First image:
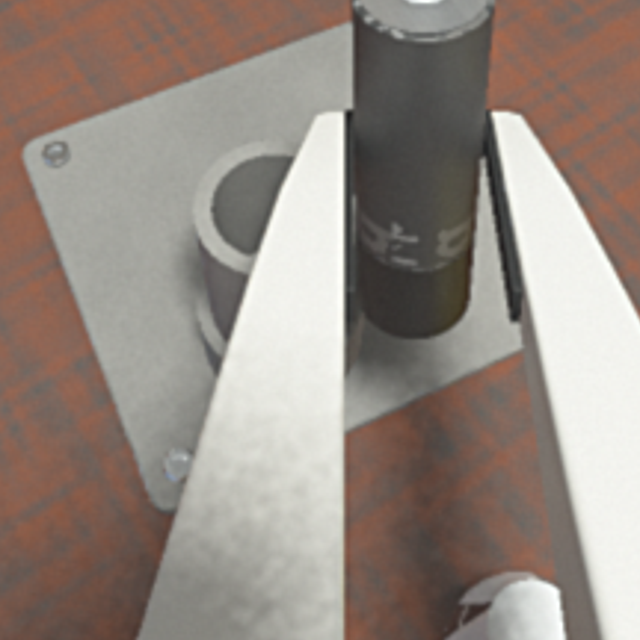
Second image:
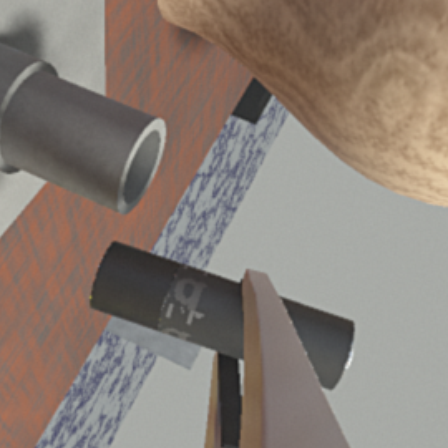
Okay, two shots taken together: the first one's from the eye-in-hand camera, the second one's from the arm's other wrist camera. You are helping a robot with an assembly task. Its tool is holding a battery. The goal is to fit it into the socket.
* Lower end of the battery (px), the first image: (413, 292)
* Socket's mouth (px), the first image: (271, 205)
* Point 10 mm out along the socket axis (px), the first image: (268, 164)
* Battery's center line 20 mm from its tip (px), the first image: (416, 188)
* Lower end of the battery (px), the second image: (101, 273)
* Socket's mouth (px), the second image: (142, 167)
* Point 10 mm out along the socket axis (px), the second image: (186, 186)
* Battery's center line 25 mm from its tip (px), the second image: (221, 314)
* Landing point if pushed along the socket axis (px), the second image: (92, 269)
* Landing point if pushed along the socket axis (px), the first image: (412, 301)

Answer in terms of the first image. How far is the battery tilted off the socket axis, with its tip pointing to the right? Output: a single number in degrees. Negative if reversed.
1

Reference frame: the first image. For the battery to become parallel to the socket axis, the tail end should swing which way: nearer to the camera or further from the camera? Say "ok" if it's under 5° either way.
Nearer

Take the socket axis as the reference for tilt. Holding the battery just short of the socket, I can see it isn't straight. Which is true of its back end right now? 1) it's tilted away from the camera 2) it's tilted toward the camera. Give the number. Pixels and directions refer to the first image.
1

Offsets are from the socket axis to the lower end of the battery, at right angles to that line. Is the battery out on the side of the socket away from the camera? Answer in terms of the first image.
No

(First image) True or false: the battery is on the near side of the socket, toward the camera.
True

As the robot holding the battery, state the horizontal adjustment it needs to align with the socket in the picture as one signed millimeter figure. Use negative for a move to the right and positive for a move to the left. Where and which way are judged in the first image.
+18 mm

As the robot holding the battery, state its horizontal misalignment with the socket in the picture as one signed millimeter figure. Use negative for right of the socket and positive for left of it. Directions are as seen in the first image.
-18 mm
